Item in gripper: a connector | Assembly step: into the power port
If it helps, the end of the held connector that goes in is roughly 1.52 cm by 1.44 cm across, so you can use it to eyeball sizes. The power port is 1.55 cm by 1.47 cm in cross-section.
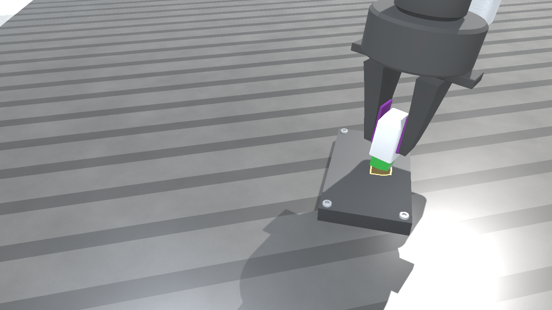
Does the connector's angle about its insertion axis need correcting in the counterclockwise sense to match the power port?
Yes.

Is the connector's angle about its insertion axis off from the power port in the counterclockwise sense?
No.

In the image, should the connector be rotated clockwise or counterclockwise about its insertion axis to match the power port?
counterclockwise

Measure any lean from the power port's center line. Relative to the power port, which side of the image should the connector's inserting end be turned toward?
Right
